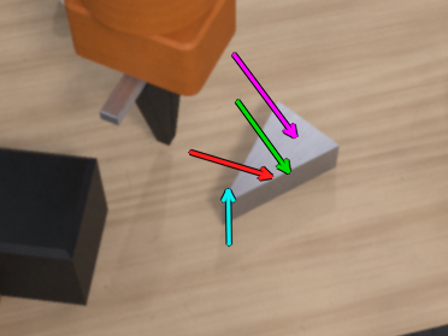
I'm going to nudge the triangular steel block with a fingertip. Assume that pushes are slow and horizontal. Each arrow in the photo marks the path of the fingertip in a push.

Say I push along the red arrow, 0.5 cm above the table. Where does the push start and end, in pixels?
From [190, 152] to [270, 176]

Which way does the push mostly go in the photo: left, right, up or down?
right

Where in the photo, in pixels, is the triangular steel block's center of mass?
[279, 160]

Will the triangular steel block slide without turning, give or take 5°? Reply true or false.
false
